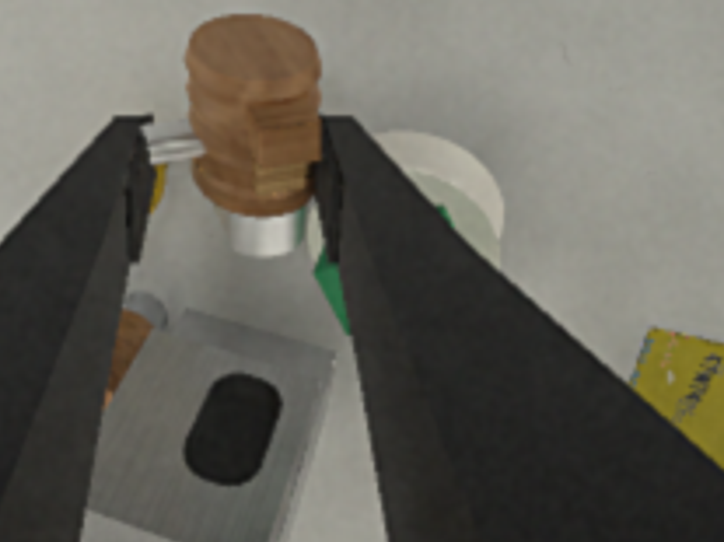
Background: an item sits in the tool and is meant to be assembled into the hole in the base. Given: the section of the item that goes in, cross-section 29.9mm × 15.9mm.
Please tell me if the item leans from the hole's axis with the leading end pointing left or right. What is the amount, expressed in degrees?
right, 5°

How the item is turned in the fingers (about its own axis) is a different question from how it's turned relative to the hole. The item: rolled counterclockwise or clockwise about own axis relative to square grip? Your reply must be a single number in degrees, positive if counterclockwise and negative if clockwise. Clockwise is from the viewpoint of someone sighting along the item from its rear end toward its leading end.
15

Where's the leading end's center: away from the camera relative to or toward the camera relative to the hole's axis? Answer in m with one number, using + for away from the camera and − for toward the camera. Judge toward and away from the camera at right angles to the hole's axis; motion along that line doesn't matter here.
0.002

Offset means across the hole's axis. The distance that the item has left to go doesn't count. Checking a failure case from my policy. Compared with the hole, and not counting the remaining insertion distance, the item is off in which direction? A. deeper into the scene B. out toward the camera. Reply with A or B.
A

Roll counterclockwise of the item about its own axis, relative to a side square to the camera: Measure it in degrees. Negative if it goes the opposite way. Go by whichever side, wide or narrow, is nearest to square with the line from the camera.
16

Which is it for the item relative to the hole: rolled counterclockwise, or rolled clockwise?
counterclockwise

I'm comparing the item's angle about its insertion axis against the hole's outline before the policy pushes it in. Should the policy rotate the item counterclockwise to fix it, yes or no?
No.

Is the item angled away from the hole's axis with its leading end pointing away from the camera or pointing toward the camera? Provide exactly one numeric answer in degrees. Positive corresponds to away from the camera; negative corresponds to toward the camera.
-2

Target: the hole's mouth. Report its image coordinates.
(234, 425)

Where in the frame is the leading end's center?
(254, 214)

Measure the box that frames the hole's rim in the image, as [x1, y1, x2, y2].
[182, 372, 282, 486]

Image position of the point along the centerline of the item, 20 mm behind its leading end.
(253, 133)

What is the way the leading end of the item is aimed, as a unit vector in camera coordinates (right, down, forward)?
[0.03, 0.87, 0.50]

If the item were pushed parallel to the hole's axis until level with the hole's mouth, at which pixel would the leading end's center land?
(237, 417)
